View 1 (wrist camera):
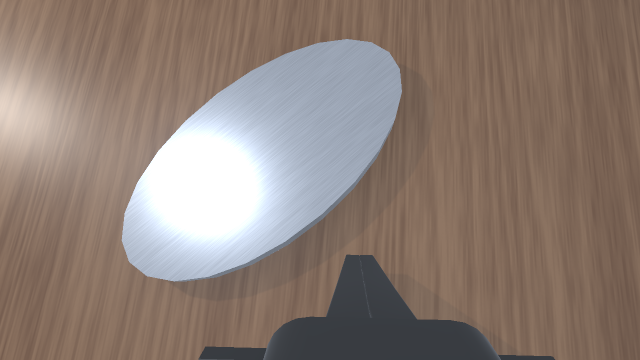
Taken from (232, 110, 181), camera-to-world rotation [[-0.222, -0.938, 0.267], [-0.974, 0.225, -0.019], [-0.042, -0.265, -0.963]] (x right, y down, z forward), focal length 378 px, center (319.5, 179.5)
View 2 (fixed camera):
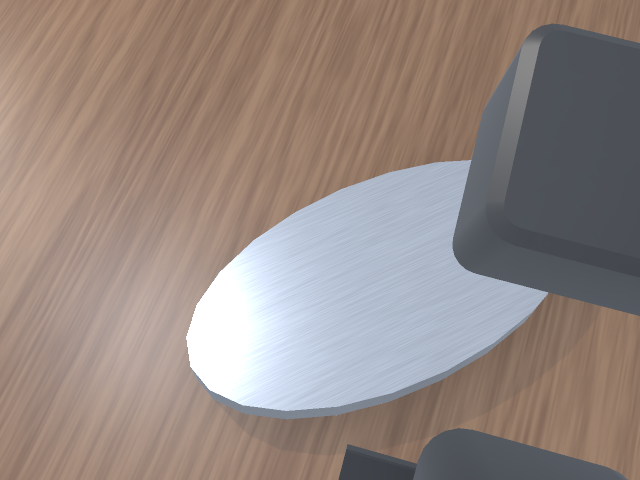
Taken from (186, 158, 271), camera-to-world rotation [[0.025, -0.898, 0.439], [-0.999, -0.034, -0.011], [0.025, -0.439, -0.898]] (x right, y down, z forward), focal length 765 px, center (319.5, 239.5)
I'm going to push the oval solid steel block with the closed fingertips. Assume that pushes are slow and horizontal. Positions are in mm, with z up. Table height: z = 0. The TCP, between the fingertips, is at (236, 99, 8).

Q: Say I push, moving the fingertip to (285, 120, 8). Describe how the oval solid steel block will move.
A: It slides along with almost no turn.

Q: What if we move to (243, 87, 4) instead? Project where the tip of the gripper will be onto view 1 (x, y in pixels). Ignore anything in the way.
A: (379, 248)
